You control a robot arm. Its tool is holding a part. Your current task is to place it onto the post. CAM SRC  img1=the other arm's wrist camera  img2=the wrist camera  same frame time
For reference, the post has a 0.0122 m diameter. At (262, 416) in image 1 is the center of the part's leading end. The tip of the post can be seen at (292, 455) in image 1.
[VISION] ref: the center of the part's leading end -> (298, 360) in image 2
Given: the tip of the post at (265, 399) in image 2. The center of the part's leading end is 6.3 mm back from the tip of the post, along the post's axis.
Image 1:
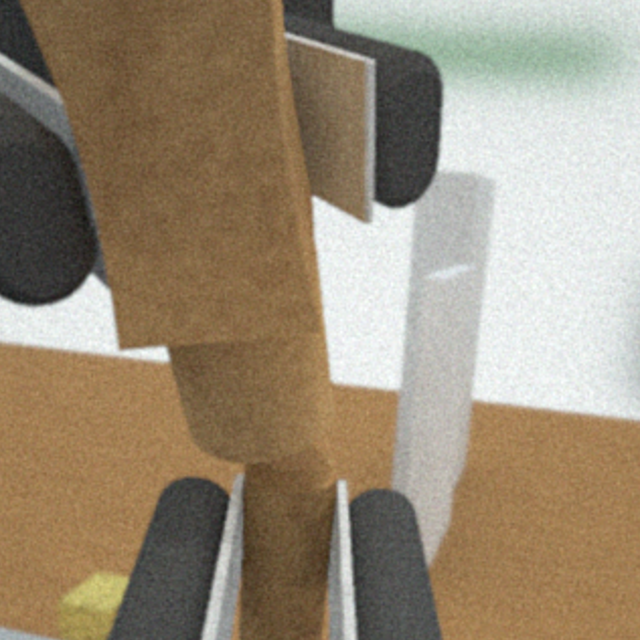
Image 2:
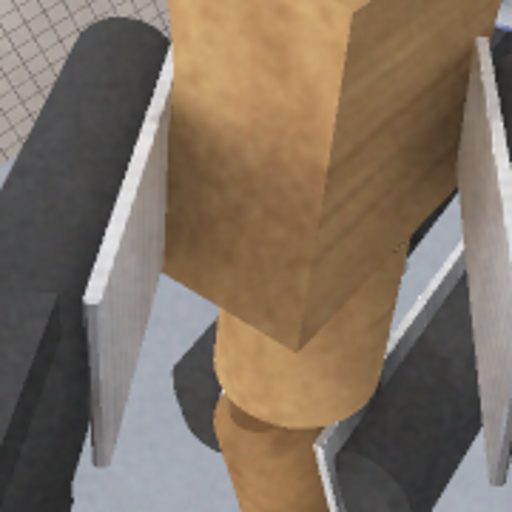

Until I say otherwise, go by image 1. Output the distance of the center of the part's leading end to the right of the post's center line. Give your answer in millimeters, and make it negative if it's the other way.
-4.1
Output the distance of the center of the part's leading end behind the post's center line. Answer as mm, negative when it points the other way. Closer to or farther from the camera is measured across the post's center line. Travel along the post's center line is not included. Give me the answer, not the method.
-2.2
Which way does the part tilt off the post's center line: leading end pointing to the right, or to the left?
right
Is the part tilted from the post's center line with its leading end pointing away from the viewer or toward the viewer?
away
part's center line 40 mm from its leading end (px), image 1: (192, 51)
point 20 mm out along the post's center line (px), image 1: (303, 304)
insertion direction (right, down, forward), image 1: [-0.10, 0.87, 0.47]
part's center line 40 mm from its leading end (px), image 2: (351, 39)
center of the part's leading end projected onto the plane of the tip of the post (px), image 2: (307, 397)
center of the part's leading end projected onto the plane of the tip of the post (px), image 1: (260, 462)
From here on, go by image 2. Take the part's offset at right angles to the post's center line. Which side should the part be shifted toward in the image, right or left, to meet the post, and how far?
Left, 4.4 mm
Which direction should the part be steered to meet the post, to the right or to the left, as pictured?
It should be steered to the left.
